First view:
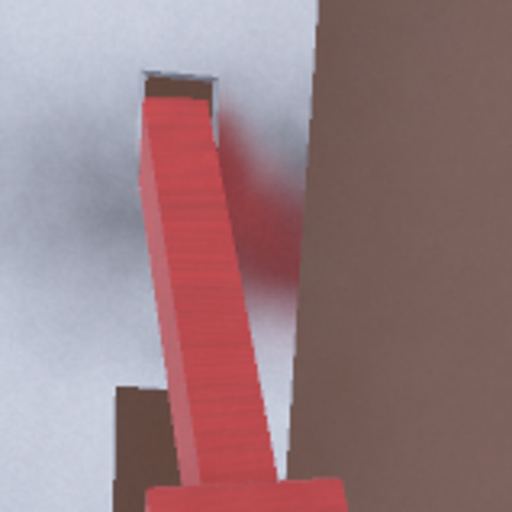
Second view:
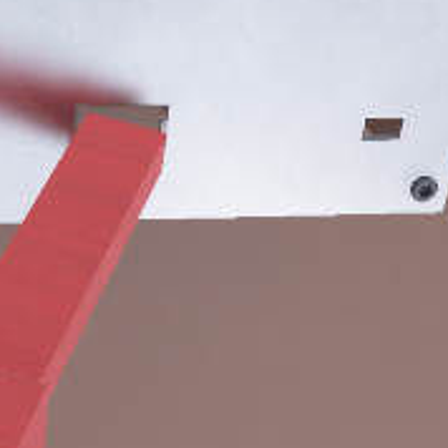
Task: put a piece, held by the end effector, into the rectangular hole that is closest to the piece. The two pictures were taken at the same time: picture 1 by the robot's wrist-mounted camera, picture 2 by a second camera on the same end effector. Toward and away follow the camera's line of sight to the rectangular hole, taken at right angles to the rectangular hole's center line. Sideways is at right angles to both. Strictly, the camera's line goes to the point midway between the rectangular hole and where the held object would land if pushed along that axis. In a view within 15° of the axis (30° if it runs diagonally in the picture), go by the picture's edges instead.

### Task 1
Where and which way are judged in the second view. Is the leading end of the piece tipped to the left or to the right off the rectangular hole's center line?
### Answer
right
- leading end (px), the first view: (172, 142)
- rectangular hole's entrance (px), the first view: (177, 136)
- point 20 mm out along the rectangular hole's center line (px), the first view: (163, 167)
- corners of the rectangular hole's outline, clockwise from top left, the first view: (145, 76), (212, 83), (208, 194), (142, 189)
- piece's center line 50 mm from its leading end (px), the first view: (218, 426)
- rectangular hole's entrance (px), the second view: (120, 132)
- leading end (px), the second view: (125, 141)
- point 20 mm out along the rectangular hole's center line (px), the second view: (143, 185)
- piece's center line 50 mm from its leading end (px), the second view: (21, 332)
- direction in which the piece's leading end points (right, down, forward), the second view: [0.34, -0.69, 0.64]
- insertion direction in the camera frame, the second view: [-0.16, -0.60, 0.79]
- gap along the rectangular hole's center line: 4.3 mm
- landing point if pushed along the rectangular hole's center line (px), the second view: (120, 131)
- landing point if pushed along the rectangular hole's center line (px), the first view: (174, 136)
